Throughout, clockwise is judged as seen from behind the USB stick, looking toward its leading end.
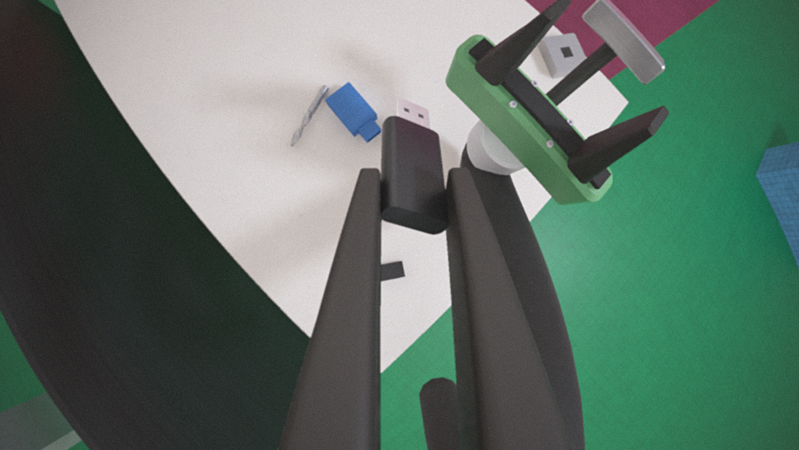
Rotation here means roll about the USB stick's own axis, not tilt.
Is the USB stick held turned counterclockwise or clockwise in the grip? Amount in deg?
clockwise, 28 deg
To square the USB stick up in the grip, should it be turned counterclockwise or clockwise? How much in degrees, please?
counterclockwise, 28 deg
